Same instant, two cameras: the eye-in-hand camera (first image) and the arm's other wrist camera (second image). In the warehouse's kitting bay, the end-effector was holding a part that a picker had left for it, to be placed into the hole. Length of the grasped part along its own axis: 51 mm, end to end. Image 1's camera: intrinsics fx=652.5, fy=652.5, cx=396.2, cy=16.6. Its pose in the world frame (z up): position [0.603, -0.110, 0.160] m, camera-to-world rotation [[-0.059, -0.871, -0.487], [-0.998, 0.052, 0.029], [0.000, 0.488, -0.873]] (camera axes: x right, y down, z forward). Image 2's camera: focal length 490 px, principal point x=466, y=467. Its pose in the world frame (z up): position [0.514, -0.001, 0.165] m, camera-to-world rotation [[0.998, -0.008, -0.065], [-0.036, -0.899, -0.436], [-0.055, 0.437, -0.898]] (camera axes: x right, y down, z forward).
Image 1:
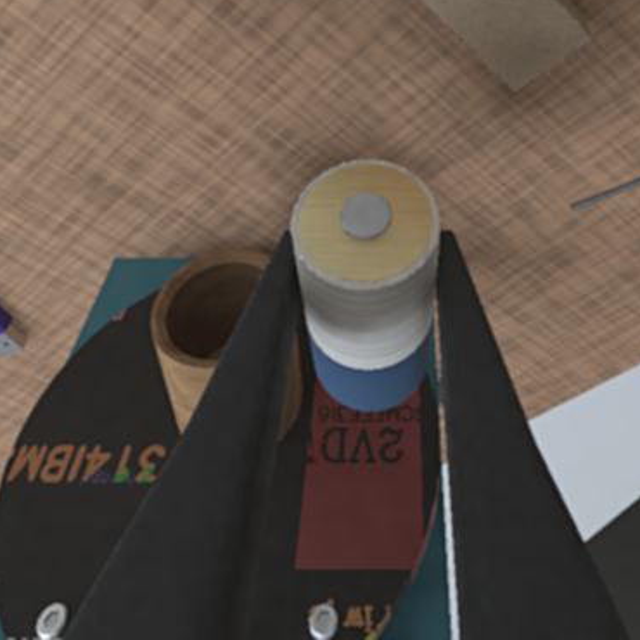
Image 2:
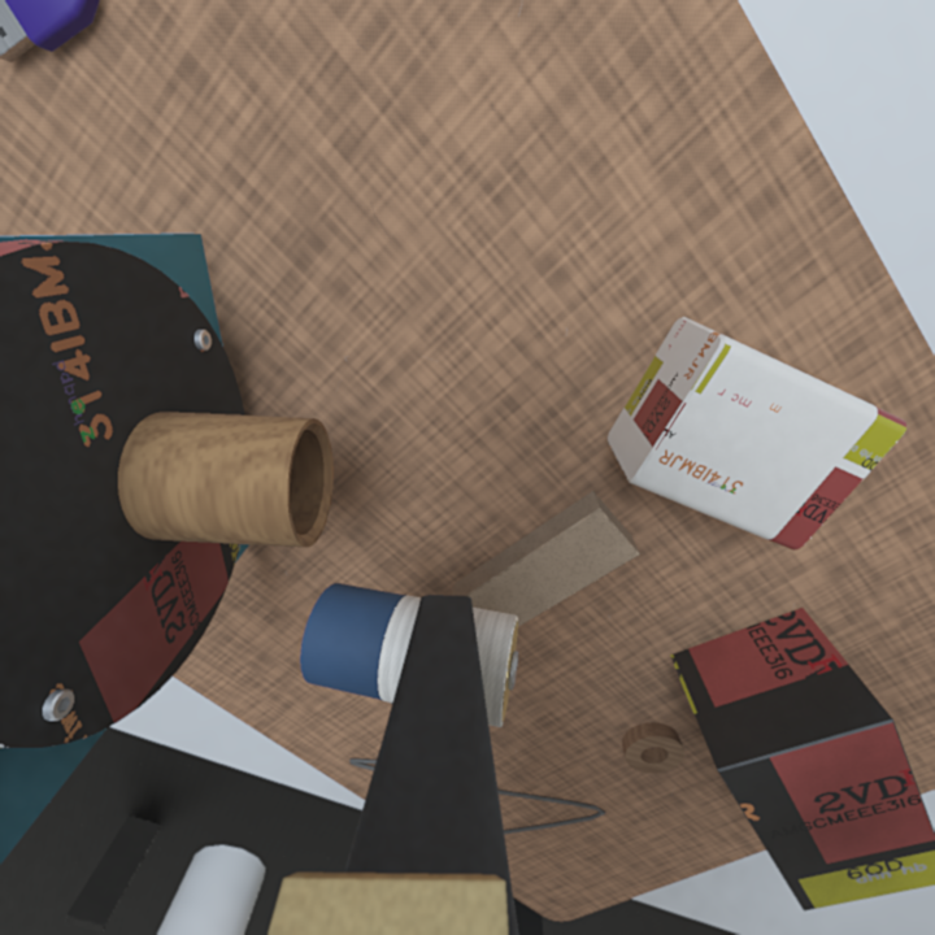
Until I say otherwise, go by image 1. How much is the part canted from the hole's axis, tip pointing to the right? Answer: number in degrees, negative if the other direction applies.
+2.3
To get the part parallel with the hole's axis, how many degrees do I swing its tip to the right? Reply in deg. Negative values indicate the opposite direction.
-2.3
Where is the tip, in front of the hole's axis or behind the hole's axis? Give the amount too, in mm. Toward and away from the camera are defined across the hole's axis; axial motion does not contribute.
in front, 22.9 mm
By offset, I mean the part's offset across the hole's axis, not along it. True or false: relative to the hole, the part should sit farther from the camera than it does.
True
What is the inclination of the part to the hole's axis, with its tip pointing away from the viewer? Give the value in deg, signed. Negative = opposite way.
+9.8
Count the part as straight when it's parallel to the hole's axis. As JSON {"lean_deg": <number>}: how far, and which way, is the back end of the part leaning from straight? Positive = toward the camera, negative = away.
{"lean_deg": 9.8}
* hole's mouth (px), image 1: x=222, y=302
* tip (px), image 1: x=372, y=347
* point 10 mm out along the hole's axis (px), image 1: x=217, y=275
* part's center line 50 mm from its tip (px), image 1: x=366, y=217
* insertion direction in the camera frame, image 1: [0.00, 0.87, 0.49]
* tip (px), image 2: x=325, y=631
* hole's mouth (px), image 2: x=313, y=482
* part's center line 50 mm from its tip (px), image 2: x=510, y=669
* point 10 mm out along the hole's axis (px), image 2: x=351, y=484
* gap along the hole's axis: 3.9 mm
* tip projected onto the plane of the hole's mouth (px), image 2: x=311, y=630
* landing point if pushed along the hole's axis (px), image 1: x=372, y=358
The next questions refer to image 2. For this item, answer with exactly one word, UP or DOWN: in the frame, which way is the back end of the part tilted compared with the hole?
DOWN
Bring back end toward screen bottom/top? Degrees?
Toward screen top, 6.2°
